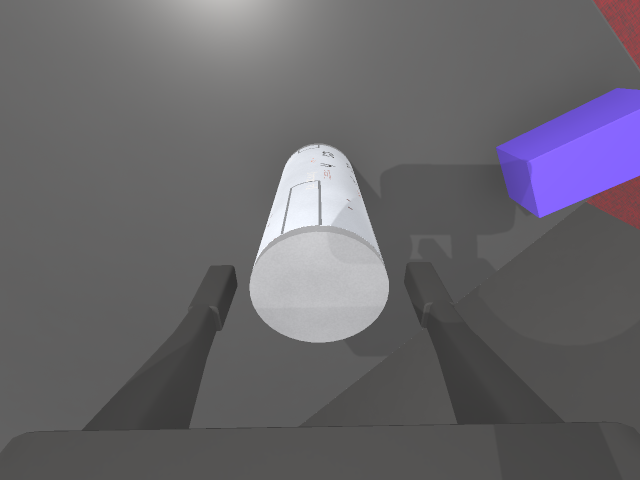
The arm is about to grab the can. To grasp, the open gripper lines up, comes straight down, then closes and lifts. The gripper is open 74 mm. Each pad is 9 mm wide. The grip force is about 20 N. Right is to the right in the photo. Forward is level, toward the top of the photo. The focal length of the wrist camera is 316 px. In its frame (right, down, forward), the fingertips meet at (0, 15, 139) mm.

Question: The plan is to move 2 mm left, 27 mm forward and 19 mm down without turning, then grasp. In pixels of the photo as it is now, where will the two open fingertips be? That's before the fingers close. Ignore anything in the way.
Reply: (234, 201) and (398, 199)

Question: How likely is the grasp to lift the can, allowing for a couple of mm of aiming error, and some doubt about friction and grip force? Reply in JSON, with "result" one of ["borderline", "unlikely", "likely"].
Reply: {"result": "unlikely"}
